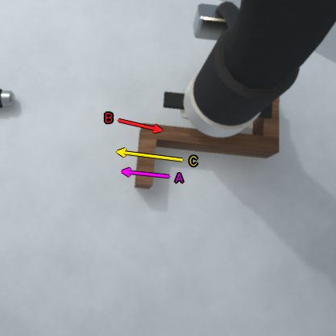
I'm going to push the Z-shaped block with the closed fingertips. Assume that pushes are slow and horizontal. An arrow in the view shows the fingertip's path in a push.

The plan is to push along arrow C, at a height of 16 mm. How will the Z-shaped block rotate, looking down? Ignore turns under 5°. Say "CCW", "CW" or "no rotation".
CW
